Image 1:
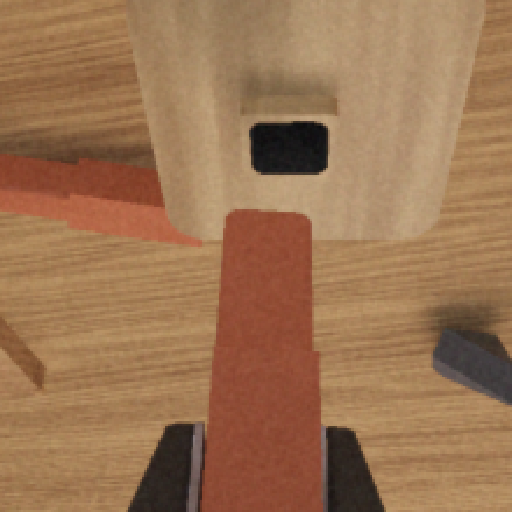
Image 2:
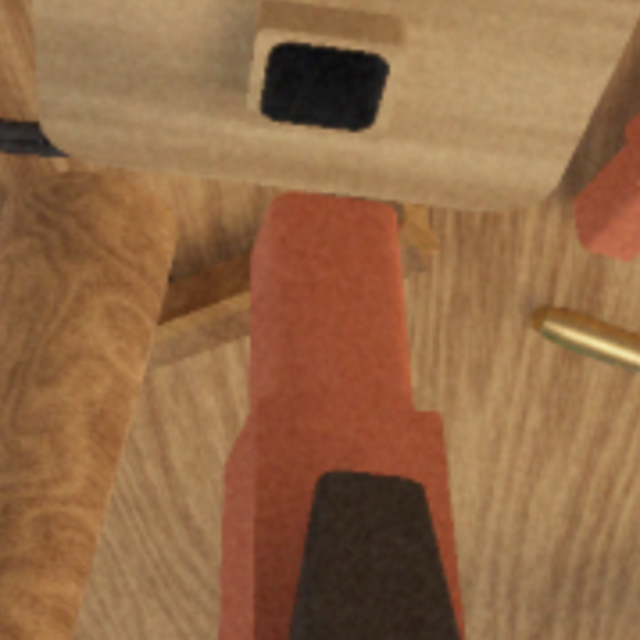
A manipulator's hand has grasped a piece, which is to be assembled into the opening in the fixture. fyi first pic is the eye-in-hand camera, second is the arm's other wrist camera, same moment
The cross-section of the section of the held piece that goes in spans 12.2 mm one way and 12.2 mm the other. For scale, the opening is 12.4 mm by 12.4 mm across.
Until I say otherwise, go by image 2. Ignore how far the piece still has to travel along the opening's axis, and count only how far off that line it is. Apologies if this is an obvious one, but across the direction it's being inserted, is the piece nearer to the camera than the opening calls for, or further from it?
further
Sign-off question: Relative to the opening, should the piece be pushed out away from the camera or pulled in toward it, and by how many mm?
In toward the camera, 3 mm
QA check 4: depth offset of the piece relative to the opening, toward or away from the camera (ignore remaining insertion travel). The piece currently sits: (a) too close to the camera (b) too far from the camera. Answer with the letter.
b
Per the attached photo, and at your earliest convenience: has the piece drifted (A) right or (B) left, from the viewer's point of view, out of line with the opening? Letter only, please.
A
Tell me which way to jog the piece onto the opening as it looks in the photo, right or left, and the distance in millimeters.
Left, 1 millimeter
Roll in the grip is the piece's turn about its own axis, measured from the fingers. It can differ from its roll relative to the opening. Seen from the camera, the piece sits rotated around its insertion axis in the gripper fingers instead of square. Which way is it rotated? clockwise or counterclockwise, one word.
clockwise
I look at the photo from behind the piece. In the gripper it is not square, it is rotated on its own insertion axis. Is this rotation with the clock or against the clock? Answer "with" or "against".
with
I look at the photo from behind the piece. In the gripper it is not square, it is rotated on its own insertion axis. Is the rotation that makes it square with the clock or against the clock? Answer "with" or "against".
against
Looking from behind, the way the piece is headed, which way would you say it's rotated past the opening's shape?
Clockwise.
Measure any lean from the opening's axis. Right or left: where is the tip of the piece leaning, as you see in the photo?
left
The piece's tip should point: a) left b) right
b
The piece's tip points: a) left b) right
a
